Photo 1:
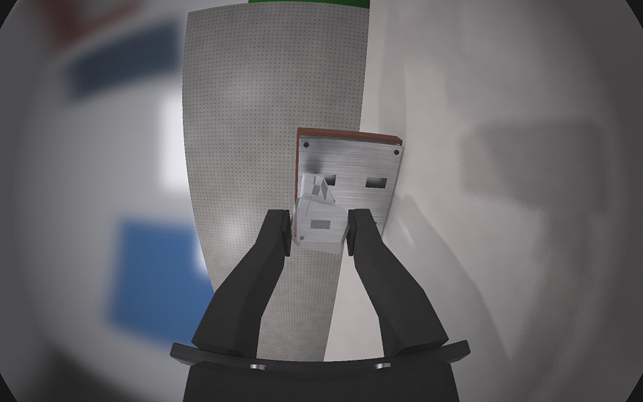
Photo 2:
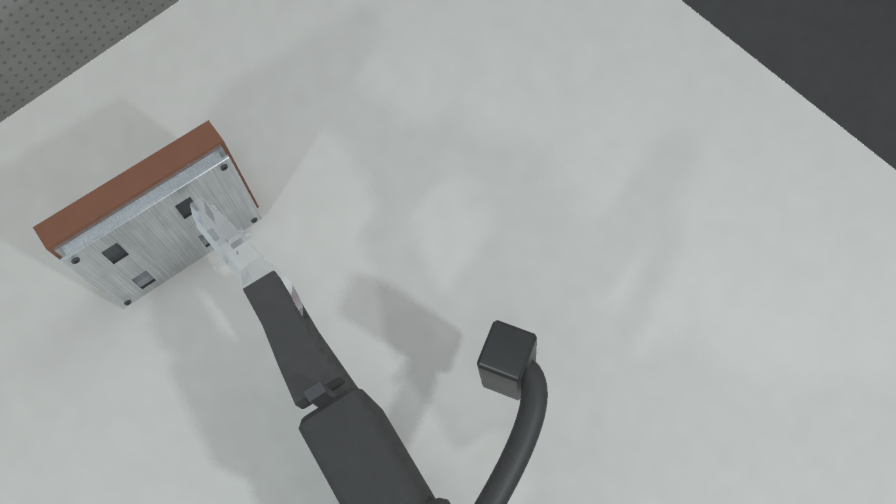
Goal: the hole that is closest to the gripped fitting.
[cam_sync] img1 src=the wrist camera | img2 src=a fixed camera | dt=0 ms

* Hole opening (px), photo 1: (324, 179)
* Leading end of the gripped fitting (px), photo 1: (312, 178)
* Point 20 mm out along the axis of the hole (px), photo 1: (326, 190)
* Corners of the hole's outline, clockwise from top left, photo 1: (314, 173), (336, 174), (334, 185), (313, 184)
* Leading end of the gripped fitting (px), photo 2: (196, 207)
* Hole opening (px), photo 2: (187, 208)
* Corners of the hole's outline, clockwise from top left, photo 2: (174, 206), (190, 196), (199, 209), (184, 219)
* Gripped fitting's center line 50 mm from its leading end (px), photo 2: (250, 267)
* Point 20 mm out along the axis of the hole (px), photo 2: (204, 233)
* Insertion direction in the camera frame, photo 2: [-0.60, -0.74, 0.29]
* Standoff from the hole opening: 8.7 mm
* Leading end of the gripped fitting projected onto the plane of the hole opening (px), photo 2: (188, 195)
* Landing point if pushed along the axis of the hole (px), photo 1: (312, 174)
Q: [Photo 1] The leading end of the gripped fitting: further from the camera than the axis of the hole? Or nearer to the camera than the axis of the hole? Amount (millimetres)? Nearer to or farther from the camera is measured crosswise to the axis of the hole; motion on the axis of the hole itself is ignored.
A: Nearer, 6.1 mm
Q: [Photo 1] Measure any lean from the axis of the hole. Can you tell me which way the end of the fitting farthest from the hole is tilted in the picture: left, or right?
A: Right
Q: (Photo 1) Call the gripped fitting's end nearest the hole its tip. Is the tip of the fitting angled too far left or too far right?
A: Too far left
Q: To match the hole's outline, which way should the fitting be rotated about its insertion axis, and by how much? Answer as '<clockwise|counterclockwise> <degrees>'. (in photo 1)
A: counterclockwise 13
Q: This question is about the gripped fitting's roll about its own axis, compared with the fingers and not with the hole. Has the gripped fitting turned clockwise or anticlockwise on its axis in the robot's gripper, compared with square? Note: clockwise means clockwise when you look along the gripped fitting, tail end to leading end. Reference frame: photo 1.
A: Clockwise
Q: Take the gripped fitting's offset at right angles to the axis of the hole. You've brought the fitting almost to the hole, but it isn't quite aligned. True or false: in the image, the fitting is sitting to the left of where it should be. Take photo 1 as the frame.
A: True
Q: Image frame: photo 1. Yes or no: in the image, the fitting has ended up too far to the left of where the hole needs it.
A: Yes
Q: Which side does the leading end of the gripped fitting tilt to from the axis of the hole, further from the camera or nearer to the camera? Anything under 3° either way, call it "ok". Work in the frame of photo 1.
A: Further
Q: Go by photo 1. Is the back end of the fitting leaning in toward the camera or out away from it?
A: toward
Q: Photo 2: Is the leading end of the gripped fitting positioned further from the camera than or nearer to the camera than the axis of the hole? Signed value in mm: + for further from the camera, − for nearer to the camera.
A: -10.8
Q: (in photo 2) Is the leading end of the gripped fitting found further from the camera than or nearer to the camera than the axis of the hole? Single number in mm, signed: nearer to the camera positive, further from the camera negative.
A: 10.8
